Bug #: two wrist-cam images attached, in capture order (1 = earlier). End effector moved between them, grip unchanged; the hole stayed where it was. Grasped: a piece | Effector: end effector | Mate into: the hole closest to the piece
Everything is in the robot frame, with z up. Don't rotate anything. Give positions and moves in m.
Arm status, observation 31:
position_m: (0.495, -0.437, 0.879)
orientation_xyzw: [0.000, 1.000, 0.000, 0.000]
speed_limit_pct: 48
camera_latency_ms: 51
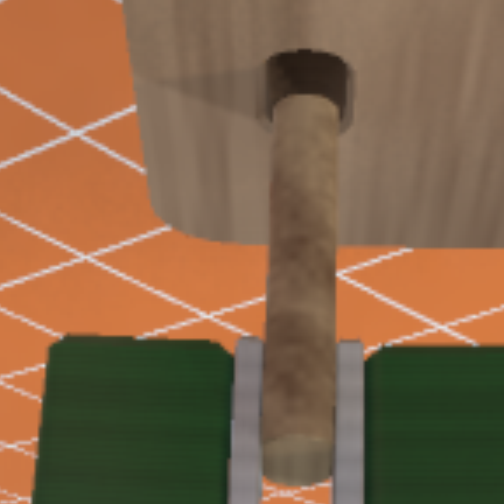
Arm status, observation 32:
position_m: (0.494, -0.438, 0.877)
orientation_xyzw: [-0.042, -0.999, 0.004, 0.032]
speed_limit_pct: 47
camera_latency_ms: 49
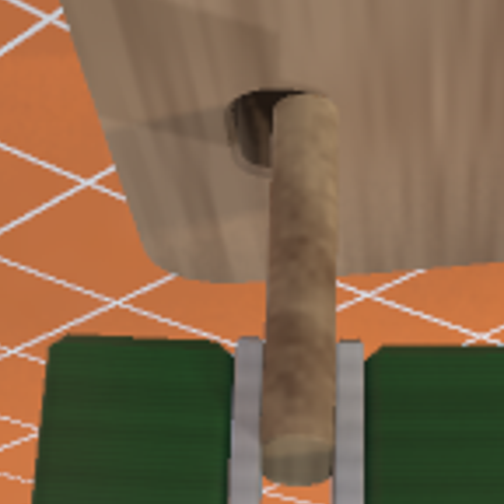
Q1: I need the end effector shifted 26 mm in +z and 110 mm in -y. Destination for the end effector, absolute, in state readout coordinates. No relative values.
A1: (0.494, -0.548, 0.903)
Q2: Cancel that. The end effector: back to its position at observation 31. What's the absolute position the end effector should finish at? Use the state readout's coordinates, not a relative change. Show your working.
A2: Now at (0.494, -0.438, 0.877)
Move by (0.001, 0.001, 0.002)
x: 0.494 + 0.001 = 0.495
y: -0.438 + 0.001 = -0.437
z: 0.877 + 0.002 = 0.879
=> (0.495, -0.437, 0.879)
